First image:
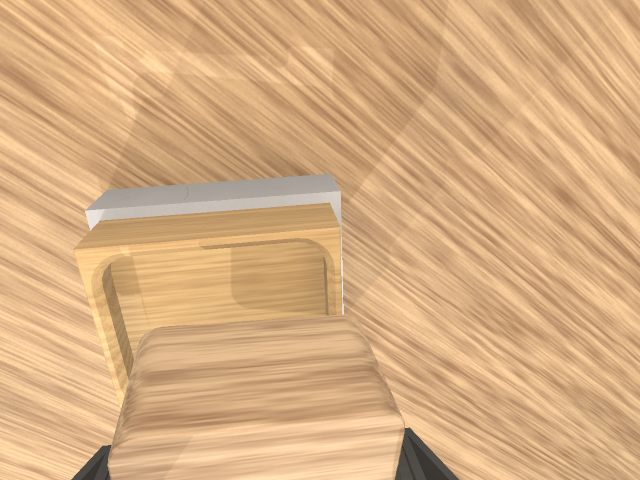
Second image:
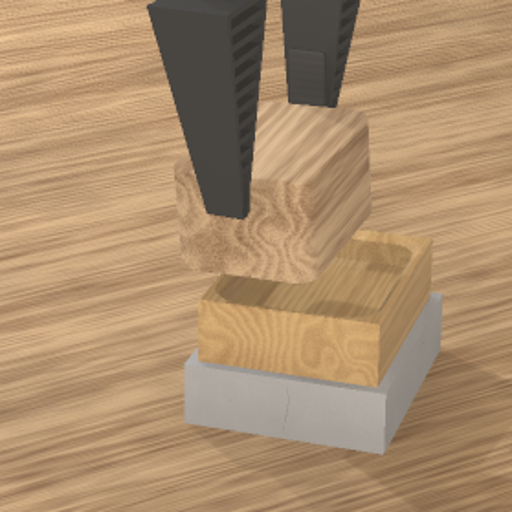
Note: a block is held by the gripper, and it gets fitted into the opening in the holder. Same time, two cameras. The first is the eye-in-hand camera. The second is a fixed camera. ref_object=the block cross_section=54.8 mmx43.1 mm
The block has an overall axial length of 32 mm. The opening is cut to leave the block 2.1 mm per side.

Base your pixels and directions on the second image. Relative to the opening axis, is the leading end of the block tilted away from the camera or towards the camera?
away
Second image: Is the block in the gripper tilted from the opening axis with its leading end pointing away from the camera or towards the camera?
away
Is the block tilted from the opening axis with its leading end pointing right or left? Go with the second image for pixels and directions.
right
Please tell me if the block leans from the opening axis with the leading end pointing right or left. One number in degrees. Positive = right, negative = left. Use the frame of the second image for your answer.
+3.8
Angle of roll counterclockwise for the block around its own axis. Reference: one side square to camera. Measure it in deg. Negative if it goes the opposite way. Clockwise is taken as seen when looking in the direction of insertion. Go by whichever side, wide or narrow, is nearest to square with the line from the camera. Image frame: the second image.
-23.8
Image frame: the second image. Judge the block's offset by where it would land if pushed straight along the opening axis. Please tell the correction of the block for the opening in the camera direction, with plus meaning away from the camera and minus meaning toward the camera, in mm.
+4.6 mm
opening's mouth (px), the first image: x=224, y=329
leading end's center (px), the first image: x=256, y=386
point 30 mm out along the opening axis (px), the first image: x=213, y=410
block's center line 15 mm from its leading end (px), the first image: x=260, y=433
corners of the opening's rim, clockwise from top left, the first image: x=92, y=262, x=326, y=242, x=332, y=383, x=132, y=406
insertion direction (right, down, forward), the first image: [-0.12, -0.40, 0.91]
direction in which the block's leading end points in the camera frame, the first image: [-0.19, -0.44, 0.88]
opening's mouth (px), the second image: x=319, y=267
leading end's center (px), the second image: x=278, y=236
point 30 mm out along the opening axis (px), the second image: x=321, y=176
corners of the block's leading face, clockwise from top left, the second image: x=248, y=191, x=377, y=207, x=312, y=286, x=175, y=268
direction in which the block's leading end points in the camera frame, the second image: [0.08, 0.89, 0.45]
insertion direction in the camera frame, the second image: [0.01, 0.91, 0.41]
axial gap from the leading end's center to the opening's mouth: 0.0121 m
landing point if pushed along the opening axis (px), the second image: x=278, y=273
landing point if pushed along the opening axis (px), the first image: x=256, y=357
